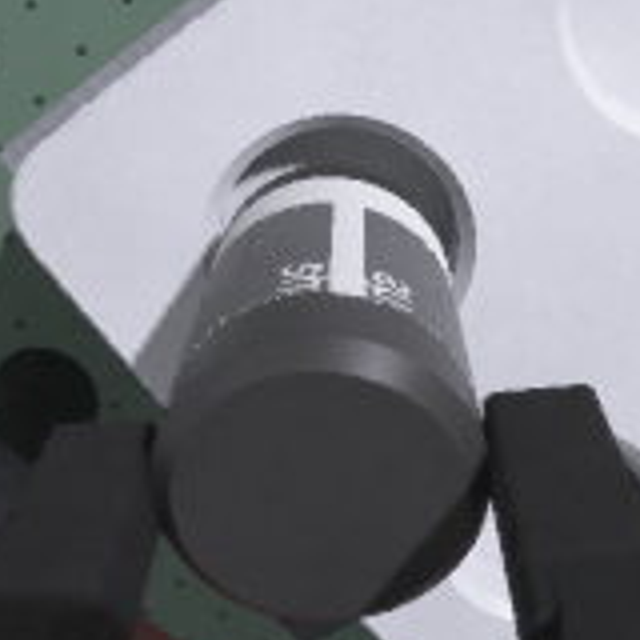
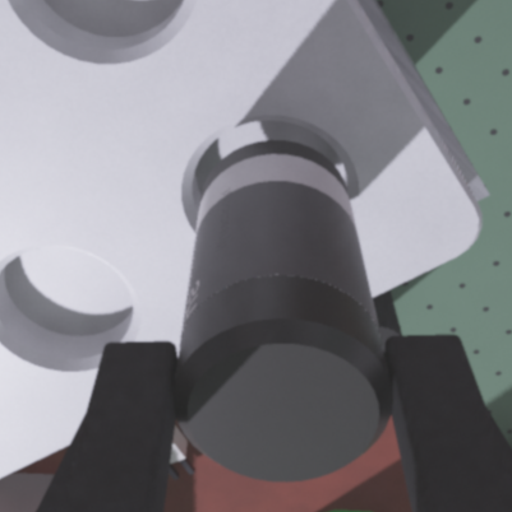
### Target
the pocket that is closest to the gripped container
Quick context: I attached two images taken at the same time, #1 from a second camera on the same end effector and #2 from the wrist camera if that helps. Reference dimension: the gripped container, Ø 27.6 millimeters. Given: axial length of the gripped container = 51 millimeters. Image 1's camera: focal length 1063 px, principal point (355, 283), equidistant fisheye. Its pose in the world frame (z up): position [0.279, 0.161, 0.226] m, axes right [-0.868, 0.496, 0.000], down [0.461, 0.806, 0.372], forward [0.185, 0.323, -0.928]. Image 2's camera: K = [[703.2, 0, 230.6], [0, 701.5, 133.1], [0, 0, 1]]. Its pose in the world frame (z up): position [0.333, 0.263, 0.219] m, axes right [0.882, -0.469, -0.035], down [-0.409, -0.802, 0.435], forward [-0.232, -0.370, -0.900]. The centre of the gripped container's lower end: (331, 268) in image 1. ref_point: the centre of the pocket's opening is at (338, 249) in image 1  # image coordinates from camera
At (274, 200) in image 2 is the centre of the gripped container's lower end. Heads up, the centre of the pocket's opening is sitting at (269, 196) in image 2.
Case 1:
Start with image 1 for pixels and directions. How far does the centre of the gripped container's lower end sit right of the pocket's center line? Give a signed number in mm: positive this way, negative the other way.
-1
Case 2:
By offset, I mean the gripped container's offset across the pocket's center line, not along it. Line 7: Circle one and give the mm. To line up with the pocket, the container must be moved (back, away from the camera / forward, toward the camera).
Forward, toward the camera, 1 mm
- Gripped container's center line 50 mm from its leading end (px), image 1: (319, 495)
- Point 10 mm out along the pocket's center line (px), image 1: (337, 279)
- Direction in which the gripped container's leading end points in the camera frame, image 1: [0.00, -0.37, 0.93]
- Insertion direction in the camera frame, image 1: [0.00, -0.37, 0.93]
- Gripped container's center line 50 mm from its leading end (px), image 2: (282, 407)
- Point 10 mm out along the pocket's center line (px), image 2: (270, 224)
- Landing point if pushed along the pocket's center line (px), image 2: (274, 190)
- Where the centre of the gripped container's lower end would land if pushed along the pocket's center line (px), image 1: (332, 258)
